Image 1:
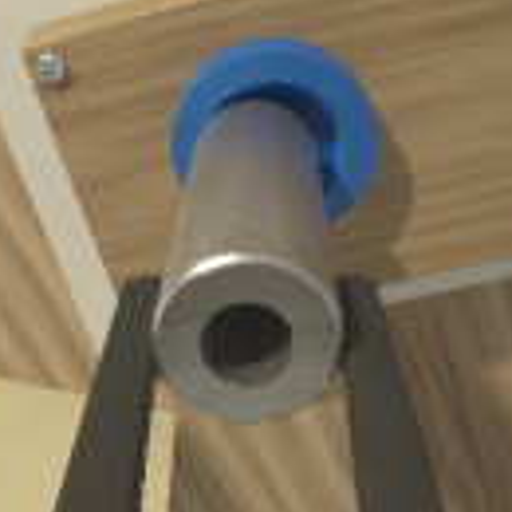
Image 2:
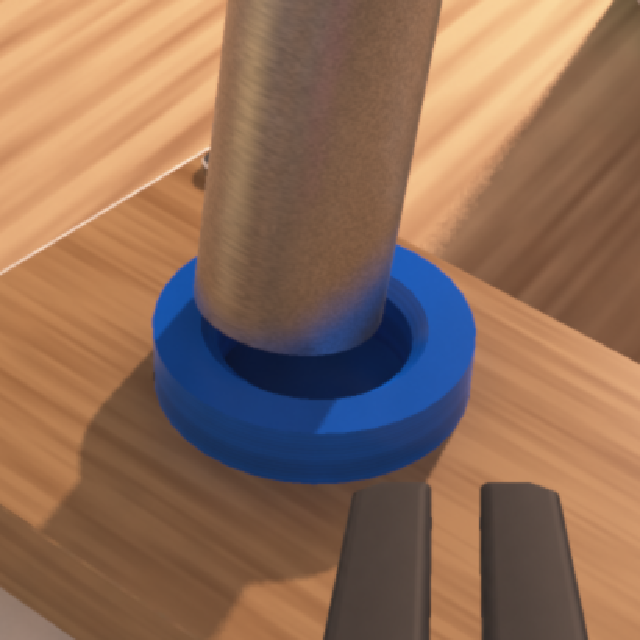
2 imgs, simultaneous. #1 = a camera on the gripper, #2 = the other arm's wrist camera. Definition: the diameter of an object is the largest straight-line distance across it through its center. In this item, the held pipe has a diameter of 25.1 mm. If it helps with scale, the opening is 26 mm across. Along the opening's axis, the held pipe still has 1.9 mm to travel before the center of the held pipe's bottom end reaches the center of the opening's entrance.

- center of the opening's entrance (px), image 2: (315, 324)
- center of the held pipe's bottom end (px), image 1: (255, 160)
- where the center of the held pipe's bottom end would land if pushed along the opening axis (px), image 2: (288, 311)
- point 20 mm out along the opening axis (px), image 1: (277, 195)
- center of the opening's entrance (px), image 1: (274, 149)
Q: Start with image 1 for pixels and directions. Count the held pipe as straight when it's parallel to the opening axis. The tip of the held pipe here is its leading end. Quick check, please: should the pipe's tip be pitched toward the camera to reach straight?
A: Yes
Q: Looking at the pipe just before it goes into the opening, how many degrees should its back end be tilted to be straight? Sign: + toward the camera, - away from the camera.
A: -8°
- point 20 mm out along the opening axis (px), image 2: (320, 200)
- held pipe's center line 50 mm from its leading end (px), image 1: (250, 258)
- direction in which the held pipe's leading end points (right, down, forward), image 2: [-0.18, 0.78, 0.60]
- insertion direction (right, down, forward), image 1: [0.00, -0.53, 0.85]
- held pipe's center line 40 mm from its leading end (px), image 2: (331, 21)
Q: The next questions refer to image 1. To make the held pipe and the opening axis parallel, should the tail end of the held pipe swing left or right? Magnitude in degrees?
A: right, 1 degree
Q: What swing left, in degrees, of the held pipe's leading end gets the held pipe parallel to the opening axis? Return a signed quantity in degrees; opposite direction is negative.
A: 1
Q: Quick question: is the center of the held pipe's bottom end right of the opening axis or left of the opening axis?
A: left
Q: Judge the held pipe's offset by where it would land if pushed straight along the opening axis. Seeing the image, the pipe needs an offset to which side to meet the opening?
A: The right
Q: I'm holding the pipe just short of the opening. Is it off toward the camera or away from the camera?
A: It's off away from the camera.
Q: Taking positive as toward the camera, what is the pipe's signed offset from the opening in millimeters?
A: -1 mm
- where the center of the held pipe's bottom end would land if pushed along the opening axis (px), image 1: (255, 156)
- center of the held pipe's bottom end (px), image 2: (288, 300)
